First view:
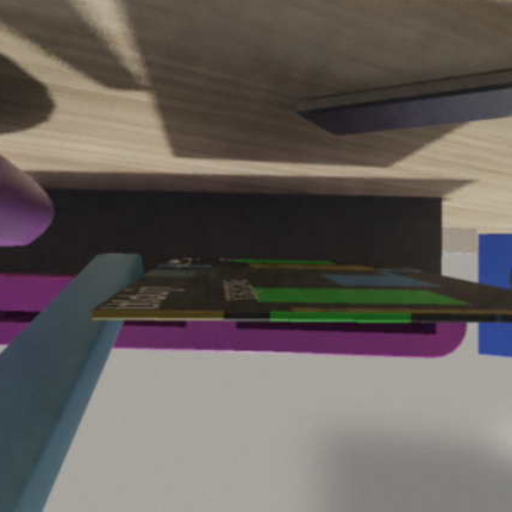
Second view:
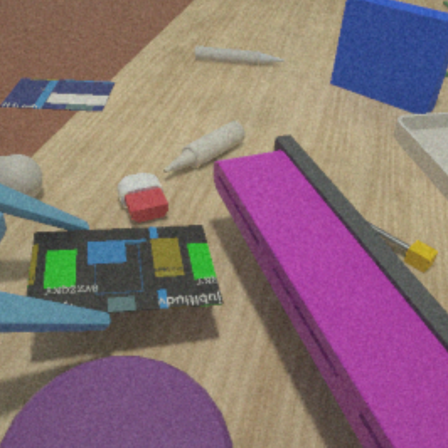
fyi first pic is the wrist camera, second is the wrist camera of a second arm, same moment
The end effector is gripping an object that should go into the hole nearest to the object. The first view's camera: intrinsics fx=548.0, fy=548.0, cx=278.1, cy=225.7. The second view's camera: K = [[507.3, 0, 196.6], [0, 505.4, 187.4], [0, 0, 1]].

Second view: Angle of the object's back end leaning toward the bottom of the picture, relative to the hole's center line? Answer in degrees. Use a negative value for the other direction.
-9
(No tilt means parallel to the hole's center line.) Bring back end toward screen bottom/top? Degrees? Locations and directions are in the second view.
Toward screen bottom, 9°
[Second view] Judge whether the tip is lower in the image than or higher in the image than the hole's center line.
lower
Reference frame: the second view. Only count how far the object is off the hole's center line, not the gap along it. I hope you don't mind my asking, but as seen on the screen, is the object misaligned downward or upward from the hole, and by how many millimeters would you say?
Downward, 23.7 mm
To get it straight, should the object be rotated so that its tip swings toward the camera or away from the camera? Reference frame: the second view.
Away from the camera
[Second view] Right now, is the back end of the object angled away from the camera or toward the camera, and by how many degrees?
Away from the camera, 3 degrees
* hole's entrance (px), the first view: x=335, y=325
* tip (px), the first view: x=277, y=262
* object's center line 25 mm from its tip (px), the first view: x=291, y=269
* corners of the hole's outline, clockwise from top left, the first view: x=236, y=317, x=436, y=322, x=436, y=334, x=235, y=328
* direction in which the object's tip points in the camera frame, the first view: [-0.12, 0.00, 0.99]
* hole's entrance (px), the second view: x=236, y=207
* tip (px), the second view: x=212, y=261
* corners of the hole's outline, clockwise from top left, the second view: x=218, y=173, x=259, y=242, x=258, y=247, x=217, y=178
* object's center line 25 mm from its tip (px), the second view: x=161, y=264
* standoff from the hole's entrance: 18.1 mm
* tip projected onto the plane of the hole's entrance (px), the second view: x=246, y=253
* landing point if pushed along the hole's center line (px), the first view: x=279, y=262
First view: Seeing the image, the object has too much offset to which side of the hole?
The left
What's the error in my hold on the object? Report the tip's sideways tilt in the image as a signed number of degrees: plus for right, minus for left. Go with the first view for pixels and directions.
-8°
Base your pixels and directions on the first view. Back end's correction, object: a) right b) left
b
